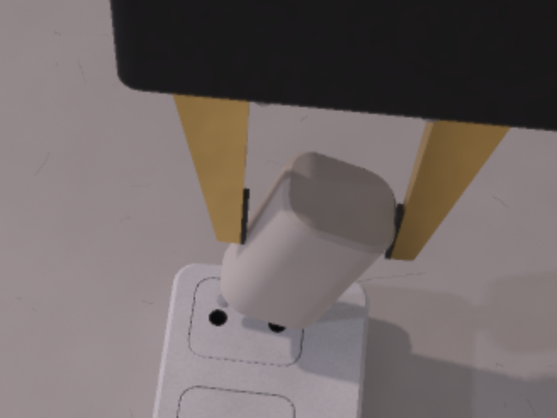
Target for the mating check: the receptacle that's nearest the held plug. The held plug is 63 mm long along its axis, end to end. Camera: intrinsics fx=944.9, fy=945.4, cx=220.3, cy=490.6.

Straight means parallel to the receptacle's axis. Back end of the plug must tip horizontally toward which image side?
Left
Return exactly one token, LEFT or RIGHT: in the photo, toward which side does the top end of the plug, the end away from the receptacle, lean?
RIGHT
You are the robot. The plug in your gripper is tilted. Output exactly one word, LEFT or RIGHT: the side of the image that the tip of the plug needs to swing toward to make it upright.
RIGHT
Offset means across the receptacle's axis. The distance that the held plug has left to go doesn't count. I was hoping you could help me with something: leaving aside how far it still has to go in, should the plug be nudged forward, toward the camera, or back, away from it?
forward
